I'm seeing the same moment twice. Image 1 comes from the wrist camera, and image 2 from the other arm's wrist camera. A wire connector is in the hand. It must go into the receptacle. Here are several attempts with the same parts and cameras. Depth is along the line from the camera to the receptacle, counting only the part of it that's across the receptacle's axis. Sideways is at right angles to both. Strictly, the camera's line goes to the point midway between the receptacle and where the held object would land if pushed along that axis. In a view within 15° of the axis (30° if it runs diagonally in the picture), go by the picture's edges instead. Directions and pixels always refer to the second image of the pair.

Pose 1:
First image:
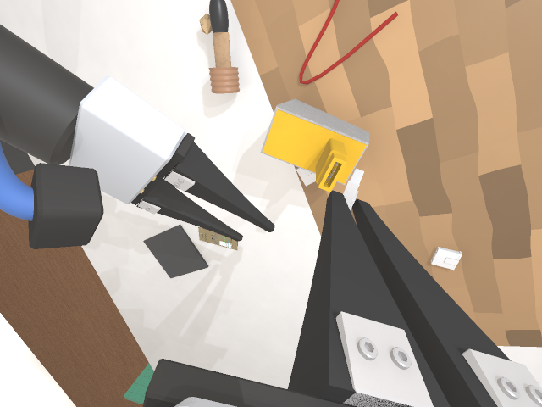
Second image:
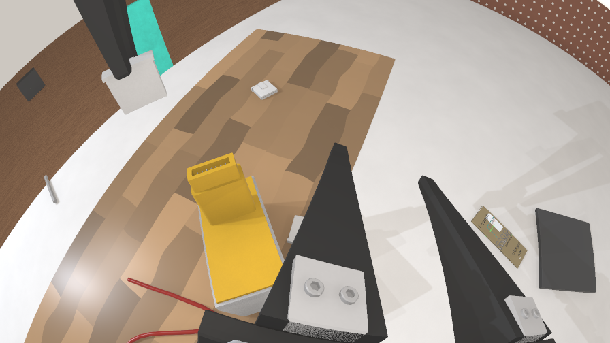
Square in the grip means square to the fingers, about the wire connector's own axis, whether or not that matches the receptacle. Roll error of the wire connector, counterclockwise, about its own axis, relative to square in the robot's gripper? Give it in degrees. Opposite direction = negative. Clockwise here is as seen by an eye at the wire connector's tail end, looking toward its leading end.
8
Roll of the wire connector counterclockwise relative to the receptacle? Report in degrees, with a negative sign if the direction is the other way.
8
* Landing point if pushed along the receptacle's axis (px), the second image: x=182, y=174

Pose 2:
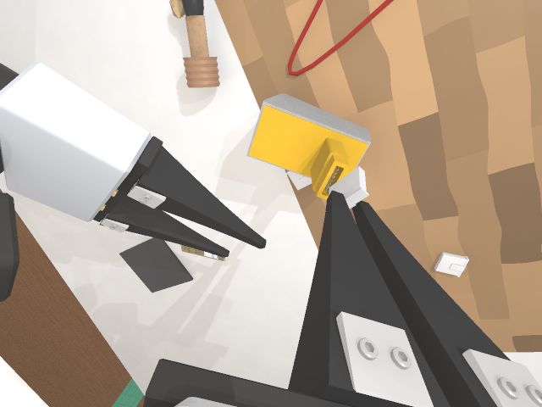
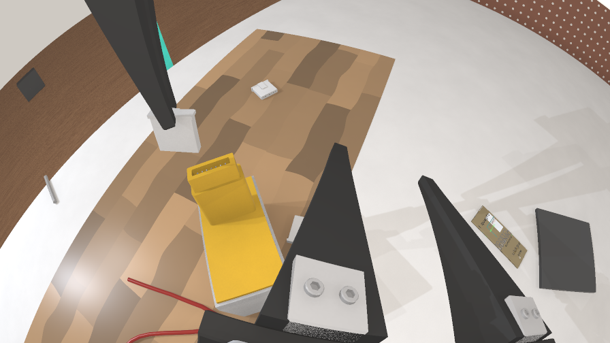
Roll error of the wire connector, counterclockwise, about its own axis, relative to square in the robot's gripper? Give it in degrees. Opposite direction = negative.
-21
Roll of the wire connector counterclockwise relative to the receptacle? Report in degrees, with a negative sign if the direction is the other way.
-21
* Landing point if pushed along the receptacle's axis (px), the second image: x=191, y=171
